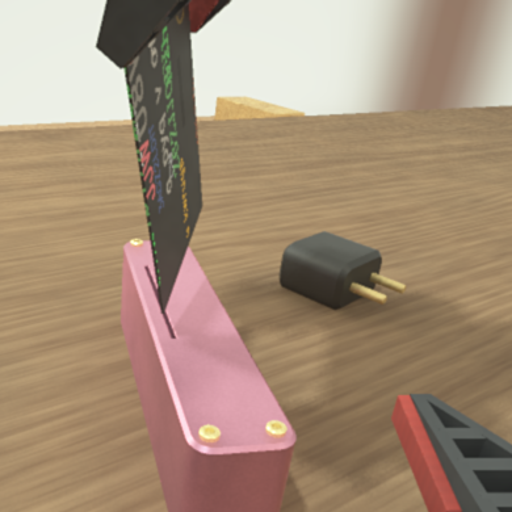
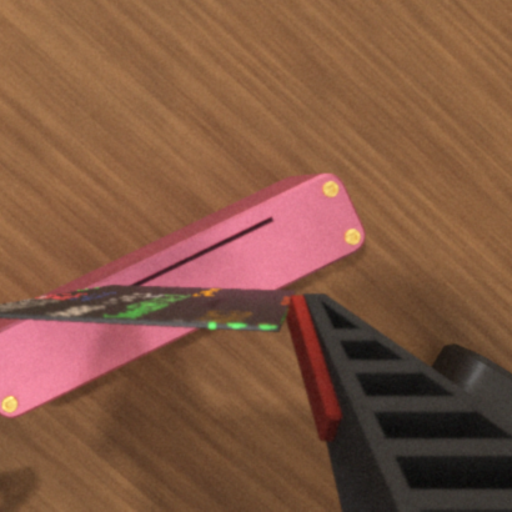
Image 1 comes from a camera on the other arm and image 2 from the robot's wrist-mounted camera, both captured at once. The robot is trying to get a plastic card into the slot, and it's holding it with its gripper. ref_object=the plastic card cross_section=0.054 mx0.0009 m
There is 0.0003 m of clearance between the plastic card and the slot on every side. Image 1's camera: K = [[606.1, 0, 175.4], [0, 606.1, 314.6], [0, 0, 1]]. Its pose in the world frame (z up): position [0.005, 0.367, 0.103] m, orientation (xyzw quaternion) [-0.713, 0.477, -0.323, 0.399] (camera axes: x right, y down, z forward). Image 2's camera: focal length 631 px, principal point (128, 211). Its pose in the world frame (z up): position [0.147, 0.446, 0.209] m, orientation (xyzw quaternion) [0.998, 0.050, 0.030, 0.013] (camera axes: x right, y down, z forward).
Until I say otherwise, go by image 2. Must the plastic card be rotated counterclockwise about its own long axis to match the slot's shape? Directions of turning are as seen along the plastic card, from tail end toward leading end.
Yes
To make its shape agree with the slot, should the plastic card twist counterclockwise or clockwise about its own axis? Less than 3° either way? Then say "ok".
Counterclockwise
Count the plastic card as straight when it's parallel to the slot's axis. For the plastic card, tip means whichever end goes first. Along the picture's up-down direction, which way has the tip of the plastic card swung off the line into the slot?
Downward
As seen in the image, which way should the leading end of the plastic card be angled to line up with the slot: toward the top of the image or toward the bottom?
top
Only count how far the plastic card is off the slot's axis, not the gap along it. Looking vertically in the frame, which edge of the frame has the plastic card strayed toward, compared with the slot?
The bottom edge
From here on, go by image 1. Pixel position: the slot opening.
(158, 297)
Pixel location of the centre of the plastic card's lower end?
(183, 255)
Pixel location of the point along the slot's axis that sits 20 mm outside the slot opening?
(162, 243)
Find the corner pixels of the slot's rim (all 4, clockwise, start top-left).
(144, 266), (148, 266), (176, 336), (171, 336)
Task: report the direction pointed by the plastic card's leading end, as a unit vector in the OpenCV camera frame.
[0.09, 0.69, 0.72]
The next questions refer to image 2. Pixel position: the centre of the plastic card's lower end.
(199, 288)
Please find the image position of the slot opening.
(196, 256)
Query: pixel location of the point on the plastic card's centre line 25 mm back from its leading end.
(182, 294)
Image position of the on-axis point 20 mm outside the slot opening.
(207, 263)
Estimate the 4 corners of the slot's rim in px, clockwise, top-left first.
(120, 290), (269, 218), (271, 222), (122, 294)
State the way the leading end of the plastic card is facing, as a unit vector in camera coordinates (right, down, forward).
[0.28, 0.06, 0.96]
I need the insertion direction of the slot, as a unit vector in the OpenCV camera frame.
[-0.06, -0.03, 1.00]
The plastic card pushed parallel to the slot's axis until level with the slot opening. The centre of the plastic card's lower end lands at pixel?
(190, 280)
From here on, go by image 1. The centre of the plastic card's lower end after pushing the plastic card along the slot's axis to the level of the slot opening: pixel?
(179, 304)
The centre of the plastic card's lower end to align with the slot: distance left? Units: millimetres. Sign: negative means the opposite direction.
7
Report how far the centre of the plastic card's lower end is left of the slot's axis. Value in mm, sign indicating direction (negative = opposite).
-7
